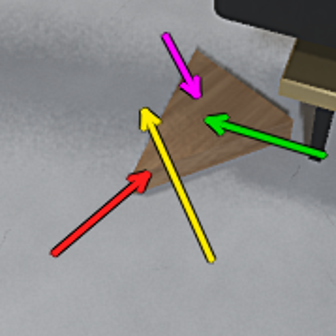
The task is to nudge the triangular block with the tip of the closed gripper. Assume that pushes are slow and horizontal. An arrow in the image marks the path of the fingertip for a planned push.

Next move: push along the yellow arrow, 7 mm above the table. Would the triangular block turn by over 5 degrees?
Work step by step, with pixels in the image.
The push goes from [211, 259] to [144, 111].
In the image, it goes mostly up.
The center of mass is at [207, 121].
The push's line passes left of the center of mass.
Pushing up, left of the center of mass, turns it clockwise.
Answer: Yes
